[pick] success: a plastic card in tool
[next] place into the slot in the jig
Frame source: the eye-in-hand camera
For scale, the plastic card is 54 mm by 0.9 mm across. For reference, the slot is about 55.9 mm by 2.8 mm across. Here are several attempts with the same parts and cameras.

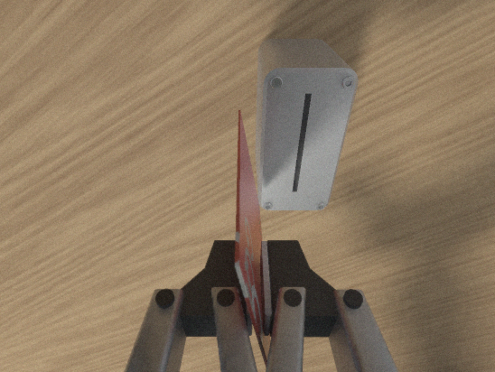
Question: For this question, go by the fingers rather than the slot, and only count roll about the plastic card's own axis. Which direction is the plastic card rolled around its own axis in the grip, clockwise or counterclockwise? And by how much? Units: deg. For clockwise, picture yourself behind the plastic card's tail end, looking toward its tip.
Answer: counterclockwise, 11 degrees
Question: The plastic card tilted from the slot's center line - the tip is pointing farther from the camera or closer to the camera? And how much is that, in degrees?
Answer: farther, 3 degrees
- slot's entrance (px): (300, 148)
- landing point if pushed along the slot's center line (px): (249, 153)
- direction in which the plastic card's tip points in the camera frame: [-0.01, -0.57, 0.82]

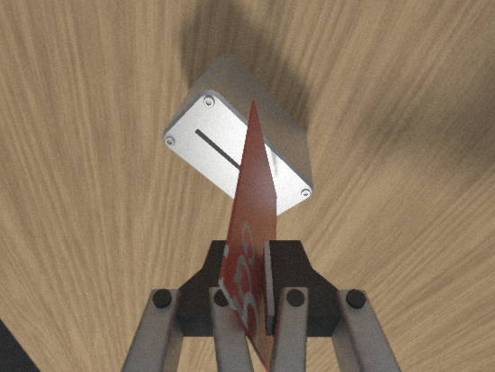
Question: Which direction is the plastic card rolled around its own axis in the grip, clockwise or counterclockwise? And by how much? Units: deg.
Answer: counterclockwise, 14 degrees
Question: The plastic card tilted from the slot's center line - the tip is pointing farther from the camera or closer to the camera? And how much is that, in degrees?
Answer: 0 degrees
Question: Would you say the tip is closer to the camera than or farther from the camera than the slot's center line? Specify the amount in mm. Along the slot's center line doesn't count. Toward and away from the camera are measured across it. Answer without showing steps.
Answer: closer, 15 mm
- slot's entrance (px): (236, 165)
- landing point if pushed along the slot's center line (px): (266, 144)
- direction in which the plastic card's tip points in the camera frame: [0.10, -0.65, 0.76]

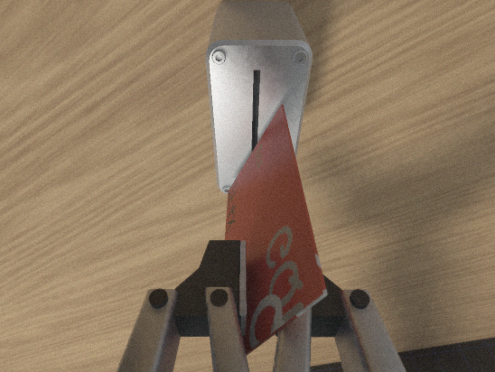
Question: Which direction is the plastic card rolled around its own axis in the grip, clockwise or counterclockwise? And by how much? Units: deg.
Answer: clockwise, 26 degrees
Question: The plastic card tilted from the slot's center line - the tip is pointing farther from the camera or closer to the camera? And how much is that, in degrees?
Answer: farther, 4 degrees
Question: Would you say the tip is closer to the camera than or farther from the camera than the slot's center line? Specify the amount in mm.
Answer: farther, 9 mm
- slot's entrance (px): (254, 130)
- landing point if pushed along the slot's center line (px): (252, 145)
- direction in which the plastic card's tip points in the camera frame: [0.00, -0.66, 0.75]

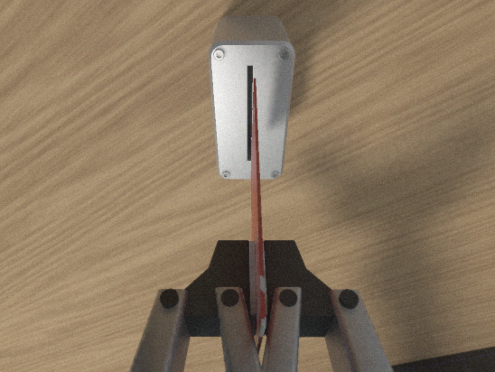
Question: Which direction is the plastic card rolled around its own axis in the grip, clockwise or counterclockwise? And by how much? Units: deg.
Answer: 0 degrees
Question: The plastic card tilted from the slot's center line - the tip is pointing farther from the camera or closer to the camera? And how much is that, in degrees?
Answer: closer, 11 degrees
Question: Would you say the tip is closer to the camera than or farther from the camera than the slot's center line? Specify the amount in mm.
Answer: closer, 8 mm
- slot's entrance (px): (249, 118)
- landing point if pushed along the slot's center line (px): (251, 103)
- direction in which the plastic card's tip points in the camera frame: [0.00, -0.78, 0.62]

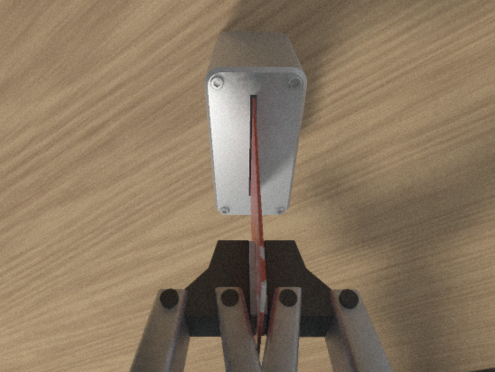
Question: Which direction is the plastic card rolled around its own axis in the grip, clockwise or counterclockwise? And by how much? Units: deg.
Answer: 0 degrees
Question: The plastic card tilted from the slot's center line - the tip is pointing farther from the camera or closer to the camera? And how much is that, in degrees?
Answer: 0 degrees
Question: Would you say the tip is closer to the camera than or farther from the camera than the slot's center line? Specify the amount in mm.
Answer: 0 mm
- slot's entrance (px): (252, 152)
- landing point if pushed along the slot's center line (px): (252, 152)
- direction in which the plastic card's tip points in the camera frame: [0.00, -0.66, 0.75]

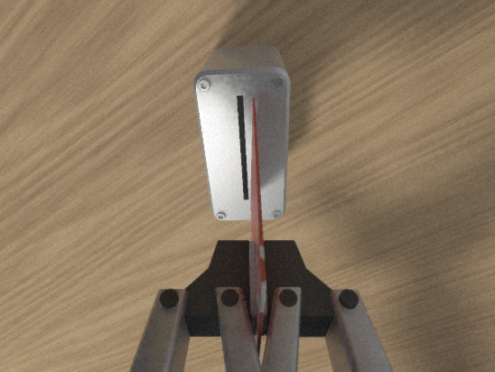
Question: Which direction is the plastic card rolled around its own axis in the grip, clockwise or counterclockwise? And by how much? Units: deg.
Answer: 0 degrees
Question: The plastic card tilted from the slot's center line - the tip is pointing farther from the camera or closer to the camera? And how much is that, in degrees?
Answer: closer, 6 degrees
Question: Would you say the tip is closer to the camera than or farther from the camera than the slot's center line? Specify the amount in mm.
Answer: closer, 2 mm
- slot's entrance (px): (243, 153)
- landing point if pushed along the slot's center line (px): (252, 149)
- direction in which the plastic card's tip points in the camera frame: [0.00, -0.66, 0.75]

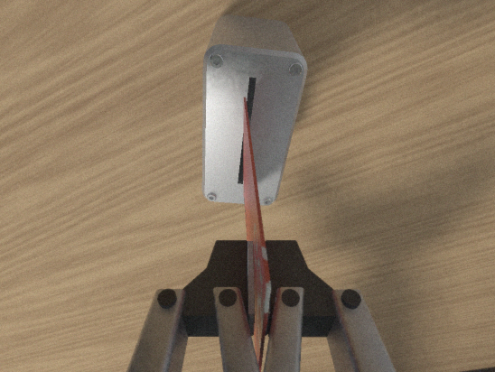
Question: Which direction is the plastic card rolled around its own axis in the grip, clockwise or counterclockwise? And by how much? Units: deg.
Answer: 0 degrees
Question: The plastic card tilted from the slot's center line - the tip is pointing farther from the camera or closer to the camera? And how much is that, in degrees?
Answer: 0 degrees
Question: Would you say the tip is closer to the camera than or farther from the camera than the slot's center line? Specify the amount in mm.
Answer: farther, 6 mm
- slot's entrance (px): (245, 137)
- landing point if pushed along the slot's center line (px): (244, 148)
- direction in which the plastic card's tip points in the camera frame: [-0.05, -0.66, 0.75]
